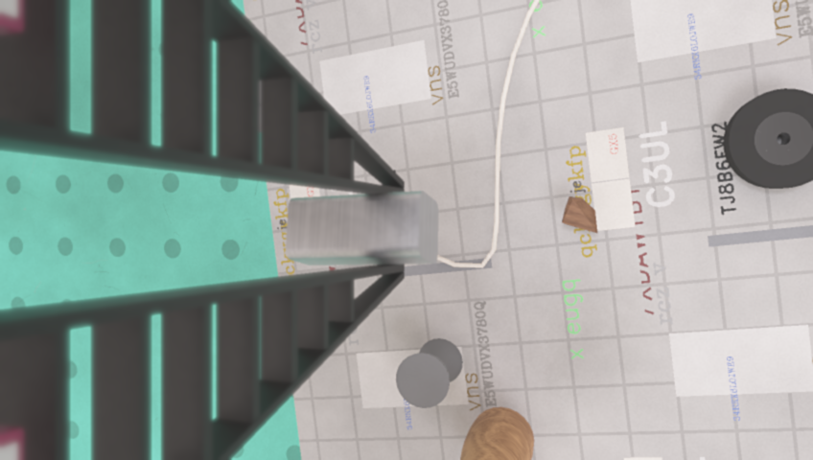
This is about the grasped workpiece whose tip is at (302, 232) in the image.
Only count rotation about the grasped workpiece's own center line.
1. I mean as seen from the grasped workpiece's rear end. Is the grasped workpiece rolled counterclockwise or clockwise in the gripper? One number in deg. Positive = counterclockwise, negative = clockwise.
-10.9
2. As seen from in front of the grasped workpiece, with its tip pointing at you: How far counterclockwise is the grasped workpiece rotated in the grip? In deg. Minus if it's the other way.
10.9
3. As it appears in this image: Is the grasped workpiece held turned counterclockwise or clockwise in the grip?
Clockwise
